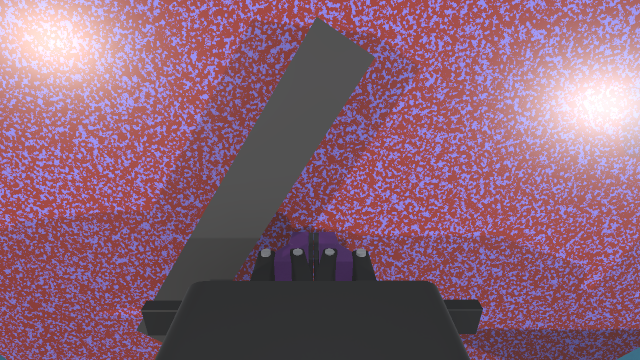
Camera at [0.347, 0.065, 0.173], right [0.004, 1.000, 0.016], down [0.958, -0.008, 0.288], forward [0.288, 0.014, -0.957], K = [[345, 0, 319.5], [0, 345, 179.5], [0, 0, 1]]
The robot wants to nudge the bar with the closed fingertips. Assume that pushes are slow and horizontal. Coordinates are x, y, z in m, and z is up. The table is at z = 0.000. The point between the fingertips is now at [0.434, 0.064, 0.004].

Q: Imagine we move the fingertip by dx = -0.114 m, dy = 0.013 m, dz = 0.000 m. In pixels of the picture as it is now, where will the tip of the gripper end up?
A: [341, 11]

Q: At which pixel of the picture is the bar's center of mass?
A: [248, 197]

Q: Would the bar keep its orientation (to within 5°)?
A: No
